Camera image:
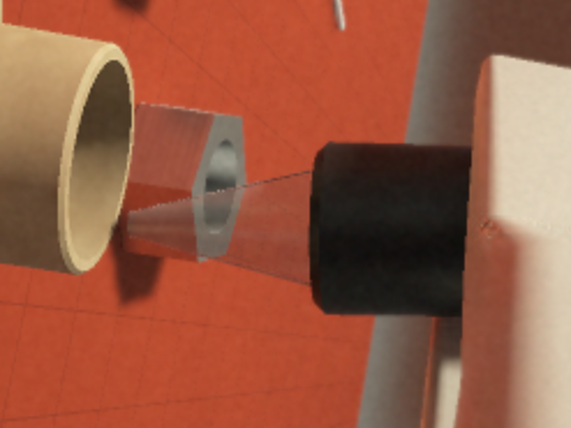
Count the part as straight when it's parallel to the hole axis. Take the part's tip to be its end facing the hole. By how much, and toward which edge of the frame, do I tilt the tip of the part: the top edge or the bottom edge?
8° toward the top edge
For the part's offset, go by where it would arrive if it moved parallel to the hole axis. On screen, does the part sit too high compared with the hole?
No
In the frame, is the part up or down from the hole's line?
It's down from the line in the frame.
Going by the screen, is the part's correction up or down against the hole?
The correction is up on the screen.
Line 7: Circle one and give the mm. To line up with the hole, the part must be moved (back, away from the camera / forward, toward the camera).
Forward, toward the camera, 7.3 mm
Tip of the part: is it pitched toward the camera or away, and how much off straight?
Away, 2°
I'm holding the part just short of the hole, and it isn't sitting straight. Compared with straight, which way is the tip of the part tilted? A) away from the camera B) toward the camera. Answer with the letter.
A
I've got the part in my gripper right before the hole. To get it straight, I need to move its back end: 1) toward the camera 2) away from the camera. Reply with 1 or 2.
2
